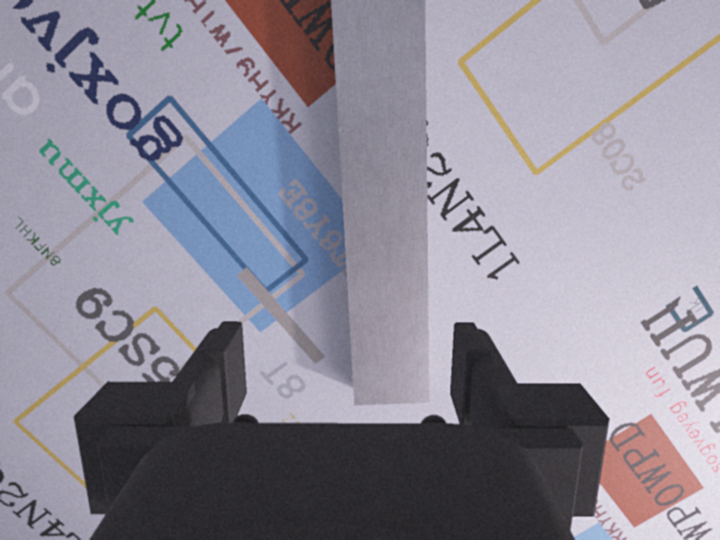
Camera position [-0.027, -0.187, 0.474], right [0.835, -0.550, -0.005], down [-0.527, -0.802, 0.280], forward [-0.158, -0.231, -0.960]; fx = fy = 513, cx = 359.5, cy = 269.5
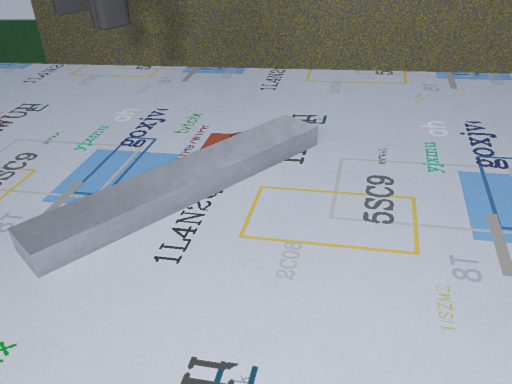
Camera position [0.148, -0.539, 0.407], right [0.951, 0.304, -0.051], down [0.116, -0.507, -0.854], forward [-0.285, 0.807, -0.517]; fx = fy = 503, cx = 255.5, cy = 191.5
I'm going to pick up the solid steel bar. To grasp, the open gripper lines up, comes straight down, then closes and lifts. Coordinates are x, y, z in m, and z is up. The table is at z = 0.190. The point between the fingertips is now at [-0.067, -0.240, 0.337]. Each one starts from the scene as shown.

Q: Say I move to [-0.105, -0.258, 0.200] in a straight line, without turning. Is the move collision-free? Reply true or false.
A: false

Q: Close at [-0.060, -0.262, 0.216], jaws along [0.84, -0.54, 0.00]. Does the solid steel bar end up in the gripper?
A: No

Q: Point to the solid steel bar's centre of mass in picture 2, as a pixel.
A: [186, 180]

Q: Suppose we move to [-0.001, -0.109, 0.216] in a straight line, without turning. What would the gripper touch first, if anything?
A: Nothing

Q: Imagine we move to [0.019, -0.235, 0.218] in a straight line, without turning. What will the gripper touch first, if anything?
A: Nothing
